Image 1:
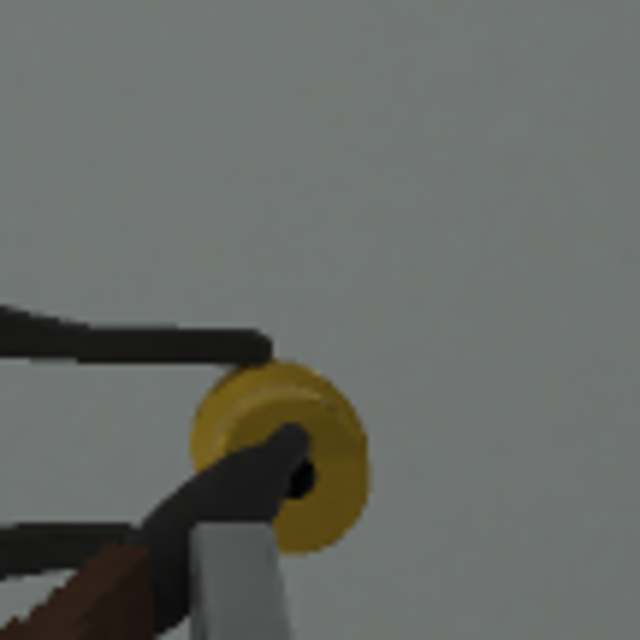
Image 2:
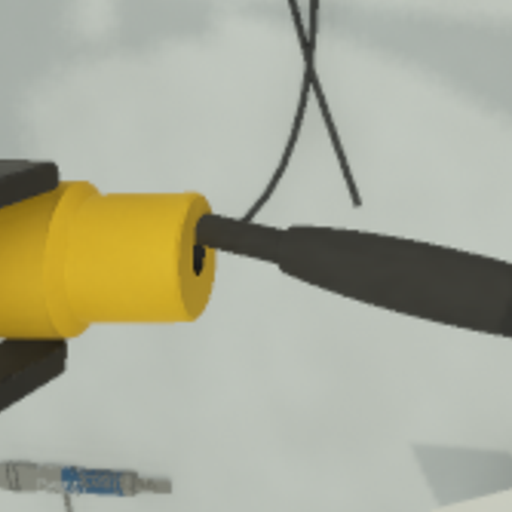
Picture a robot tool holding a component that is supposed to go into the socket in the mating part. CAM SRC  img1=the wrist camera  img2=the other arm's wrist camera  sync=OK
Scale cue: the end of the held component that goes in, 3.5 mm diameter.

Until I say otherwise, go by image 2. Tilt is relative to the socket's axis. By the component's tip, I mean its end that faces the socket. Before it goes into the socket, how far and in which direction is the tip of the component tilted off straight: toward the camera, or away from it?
16.2° away from the camera

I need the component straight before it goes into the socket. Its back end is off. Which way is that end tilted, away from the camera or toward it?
Toward the camera.

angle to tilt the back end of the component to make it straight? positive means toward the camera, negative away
-16.2°

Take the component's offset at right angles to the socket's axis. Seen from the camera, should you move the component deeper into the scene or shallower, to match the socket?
Deeper

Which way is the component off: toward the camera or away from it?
Toward the camera, 1 mm.

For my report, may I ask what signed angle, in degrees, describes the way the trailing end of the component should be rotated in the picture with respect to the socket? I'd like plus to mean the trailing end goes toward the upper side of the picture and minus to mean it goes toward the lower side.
+11.6°

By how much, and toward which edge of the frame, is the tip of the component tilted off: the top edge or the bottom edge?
11.6° toward the top edge

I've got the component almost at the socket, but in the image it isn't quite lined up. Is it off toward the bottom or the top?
top

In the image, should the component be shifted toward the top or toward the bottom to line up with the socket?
Toward the bottom
